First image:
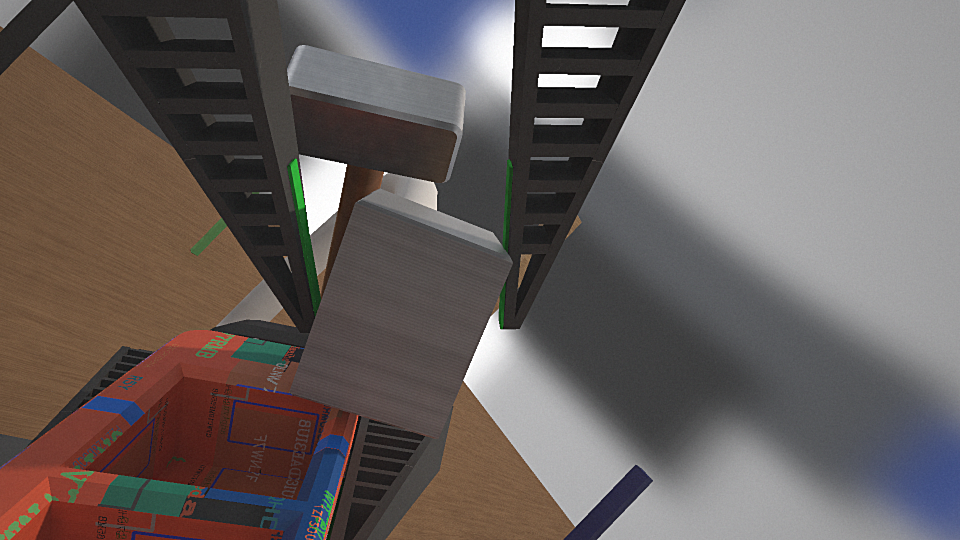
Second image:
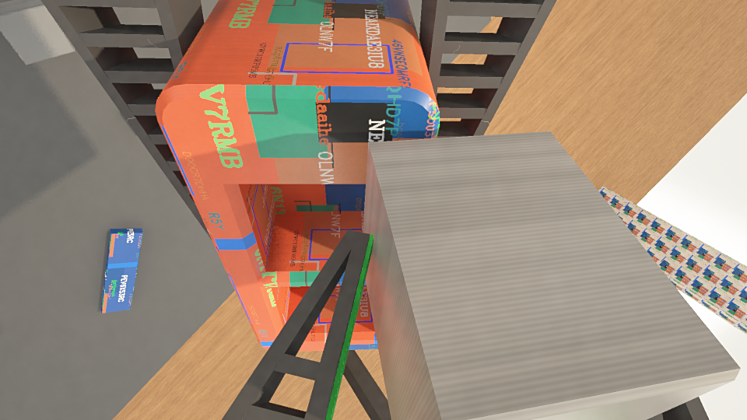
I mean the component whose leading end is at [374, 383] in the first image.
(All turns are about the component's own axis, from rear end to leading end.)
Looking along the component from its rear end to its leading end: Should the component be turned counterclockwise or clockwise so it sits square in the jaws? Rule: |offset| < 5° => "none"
none

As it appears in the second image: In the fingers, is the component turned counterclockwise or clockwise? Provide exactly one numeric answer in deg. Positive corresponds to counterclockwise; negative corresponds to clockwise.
1.4
